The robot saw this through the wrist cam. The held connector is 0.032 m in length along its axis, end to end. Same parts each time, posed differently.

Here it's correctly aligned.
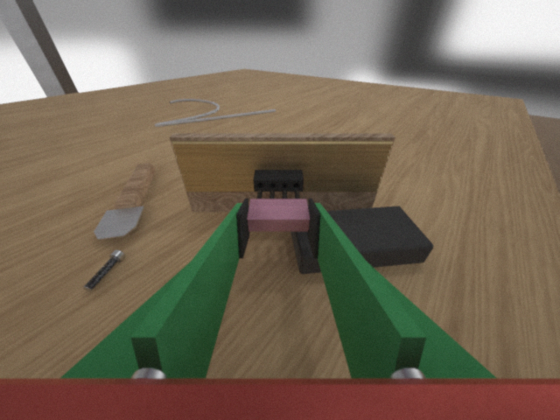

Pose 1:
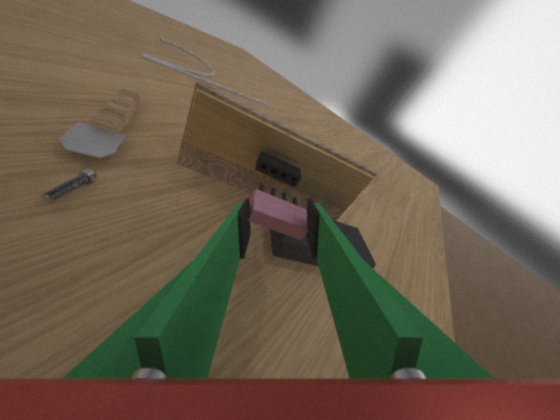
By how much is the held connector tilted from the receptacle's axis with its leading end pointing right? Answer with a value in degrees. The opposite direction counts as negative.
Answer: 0
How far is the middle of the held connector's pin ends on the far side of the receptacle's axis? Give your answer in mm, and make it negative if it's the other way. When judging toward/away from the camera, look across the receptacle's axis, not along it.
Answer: 0.0
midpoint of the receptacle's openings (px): [278, 174]
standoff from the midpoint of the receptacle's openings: 23.3 mm

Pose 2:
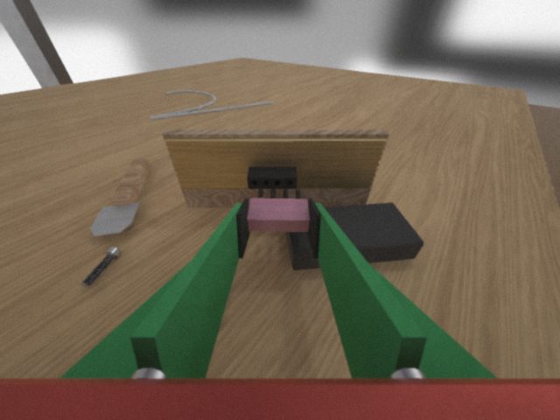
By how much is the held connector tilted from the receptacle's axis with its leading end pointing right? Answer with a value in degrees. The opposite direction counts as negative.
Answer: +1
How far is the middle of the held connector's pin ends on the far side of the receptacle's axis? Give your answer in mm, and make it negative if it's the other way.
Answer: -0.4
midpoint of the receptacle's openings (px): [272, 183]
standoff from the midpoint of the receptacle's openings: 9.1 mm

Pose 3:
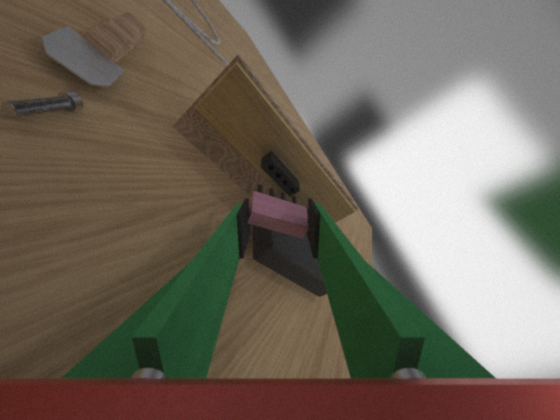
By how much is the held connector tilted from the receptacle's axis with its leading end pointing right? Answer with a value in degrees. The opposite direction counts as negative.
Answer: -1
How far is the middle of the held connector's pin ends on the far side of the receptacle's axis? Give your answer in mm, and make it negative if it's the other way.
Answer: -1.6
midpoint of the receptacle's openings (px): [281, 179]
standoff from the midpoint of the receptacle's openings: 18.1 mm

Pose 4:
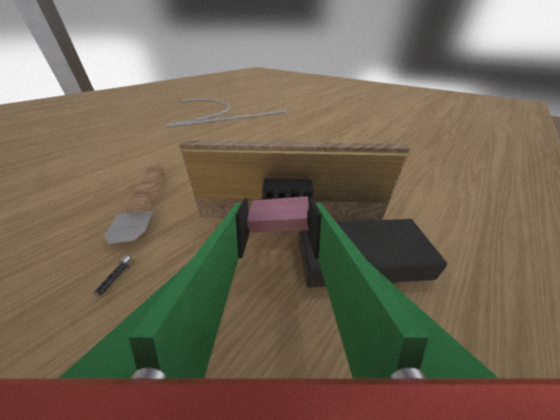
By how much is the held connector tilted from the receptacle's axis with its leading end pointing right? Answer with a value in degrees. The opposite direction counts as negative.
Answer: +4
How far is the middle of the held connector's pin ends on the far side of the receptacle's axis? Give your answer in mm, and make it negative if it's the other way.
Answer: -5.0
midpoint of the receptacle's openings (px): [287, 196]
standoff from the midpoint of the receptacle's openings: 1.3 mm

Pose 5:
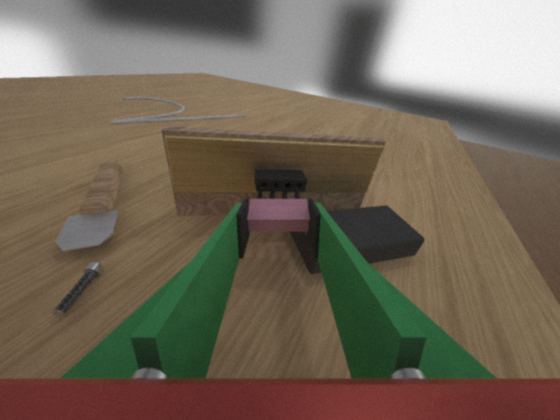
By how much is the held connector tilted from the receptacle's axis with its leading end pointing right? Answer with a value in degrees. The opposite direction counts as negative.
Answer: +10
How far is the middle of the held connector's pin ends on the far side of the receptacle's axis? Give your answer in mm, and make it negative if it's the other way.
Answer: +1.1
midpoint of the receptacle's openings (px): [282, 185]
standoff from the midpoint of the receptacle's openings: 4.0 mm

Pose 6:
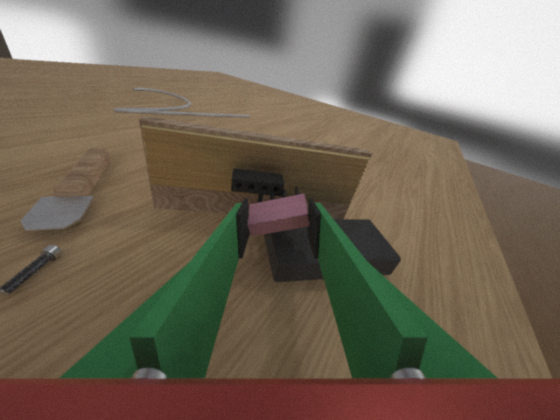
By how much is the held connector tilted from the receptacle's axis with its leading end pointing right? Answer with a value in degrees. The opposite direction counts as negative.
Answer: +5
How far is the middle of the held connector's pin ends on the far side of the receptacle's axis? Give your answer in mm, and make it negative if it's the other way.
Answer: +3.8
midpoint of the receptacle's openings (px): [257, 188]
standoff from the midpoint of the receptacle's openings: 1.5 mm

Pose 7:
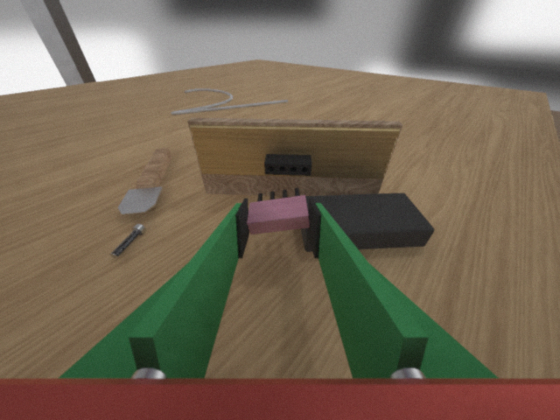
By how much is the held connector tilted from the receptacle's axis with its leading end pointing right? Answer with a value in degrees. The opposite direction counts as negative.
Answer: -3
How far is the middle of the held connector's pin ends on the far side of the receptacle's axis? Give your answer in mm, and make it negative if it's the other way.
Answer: +4.1
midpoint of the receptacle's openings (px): [287, 169]
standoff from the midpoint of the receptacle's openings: 22.2 mm
